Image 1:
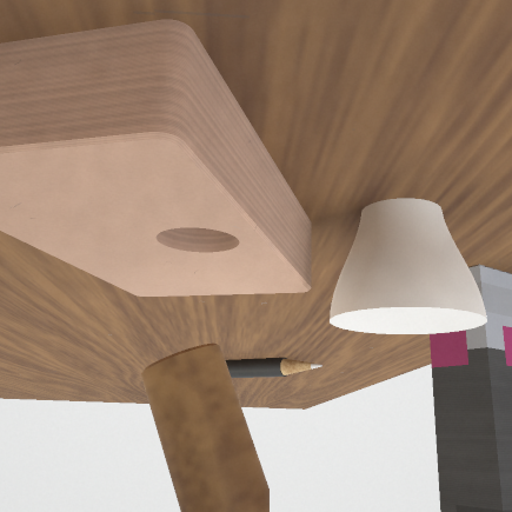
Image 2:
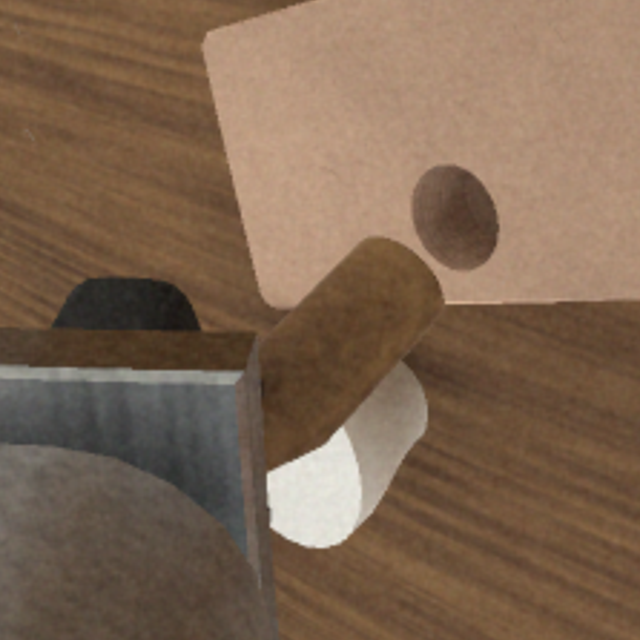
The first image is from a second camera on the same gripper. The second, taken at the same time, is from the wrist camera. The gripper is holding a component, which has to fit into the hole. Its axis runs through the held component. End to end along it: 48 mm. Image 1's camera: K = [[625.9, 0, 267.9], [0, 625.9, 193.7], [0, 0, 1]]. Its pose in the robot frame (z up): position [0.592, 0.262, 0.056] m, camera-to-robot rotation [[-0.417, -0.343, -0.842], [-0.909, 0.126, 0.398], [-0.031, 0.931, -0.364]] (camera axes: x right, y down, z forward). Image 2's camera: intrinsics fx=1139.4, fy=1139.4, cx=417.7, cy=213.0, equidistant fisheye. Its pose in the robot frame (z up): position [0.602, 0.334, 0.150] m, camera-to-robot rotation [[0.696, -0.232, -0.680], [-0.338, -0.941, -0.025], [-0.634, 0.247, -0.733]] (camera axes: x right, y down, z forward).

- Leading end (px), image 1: x=180, y=358
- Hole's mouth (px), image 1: x=198, y=240
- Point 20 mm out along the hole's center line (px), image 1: x=190, y=340
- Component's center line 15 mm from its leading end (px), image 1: x=208, y=444
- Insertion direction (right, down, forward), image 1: [0.03, -0.93, 0.36]
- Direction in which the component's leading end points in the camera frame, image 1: [-0.35, -0.87, 0.34]
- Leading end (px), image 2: x=401, y=277
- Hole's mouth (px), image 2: x=453, y=218
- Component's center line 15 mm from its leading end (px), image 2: x=331, y=351
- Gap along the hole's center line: 24.5 mm
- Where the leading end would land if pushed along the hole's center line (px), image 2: x=508, y=229
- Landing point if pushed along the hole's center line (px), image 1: x=191, y=224

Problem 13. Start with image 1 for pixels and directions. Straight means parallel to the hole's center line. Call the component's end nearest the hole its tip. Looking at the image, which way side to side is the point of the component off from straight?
Left

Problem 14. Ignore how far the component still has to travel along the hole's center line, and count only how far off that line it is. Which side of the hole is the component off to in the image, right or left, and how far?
Left, 1.6 mm

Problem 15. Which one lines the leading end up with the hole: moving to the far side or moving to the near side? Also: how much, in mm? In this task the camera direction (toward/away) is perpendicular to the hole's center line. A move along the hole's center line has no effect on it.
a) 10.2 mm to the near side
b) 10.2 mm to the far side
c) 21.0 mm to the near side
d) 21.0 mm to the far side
b

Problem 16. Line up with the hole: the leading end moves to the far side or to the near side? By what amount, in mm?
Far side, 10.2 mm

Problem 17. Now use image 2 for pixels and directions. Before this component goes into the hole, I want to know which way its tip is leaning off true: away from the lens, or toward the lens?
Toward the lens

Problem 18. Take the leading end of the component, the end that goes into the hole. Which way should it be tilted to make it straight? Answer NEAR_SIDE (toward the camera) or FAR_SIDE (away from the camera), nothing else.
FAR_SIDE

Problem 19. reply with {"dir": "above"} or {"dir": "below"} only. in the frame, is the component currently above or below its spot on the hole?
{"dir": "below"}

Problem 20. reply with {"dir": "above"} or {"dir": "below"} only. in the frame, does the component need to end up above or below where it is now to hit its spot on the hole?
{"dir": "above"}
